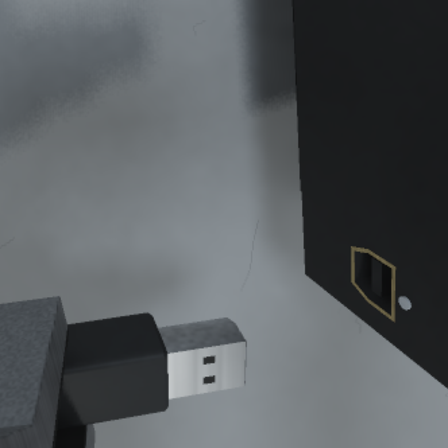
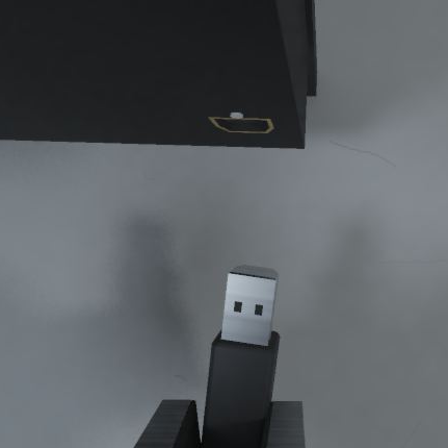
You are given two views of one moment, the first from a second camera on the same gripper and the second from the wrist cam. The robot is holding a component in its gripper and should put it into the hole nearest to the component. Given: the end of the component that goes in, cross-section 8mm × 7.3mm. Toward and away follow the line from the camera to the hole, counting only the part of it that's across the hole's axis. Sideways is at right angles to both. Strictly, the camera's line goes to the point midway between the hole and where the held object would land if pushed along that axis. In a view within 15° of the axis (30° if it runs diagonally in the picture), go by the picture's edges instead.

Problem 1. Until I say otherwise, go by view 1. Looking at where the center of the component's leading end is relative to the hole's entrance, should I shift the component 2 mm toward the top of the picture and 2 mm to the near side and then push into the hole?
No. Tilt the component's rear end 10.8 degrees toward the bottom of the picture and 2.5 degrees to the near side, pivoting on its tip. Then make that move, and guide it straight in.
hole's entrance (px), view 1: [372, 279]
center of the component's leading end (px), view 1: [237, 347]
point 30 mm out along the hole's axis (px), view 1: [205, 343]
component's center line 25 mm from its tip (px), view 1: [72, 373]
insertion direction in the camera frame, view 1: [0.93, -0.25, 0.25]
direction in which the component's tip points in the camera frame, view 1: [0.98, -0.10, 0.14]
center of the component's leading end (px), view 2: [255, 270]
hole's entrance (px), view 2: [244, 125]
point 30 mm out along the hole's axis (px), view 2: [237, 299]
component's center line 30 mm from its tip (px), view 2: [236, 429]
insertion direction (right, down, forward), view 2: [0.04, -1.00, -0.01]
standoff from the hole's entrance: 25 mm
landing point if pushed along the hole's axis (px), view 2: [261, 126]
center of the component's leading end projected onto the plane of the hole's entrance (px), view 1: [372, 294]
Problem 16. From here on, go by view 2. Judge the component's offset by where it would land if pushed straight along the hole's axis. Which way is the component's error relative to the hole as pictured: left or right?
Right
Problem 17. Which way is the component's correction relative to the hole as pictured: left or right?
Left
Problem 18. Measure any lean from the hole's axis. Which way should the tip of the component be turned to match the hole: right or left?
Left
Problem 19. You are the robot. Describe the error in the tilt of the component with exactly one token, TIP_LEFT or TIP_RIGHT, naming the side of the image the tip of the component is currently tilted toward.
TIP_RIGHT
